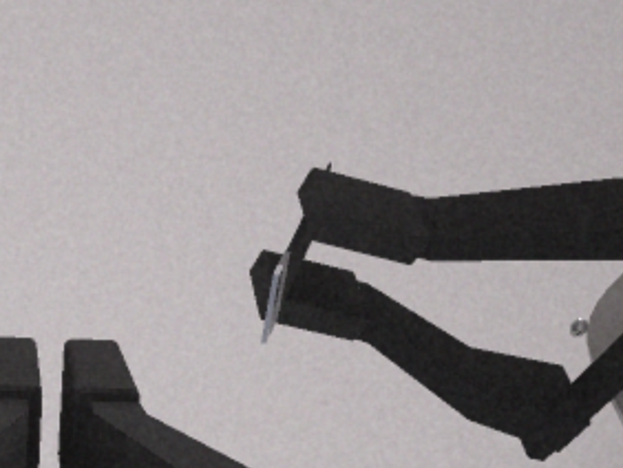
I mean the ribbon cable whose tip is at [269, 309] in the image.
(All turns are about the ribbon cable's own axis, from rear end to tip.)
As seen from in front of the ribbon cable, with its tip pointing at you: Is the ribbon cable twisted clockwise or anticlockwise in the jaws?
Anticlockwise

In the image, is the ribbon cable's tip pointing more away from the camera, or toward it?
Toward
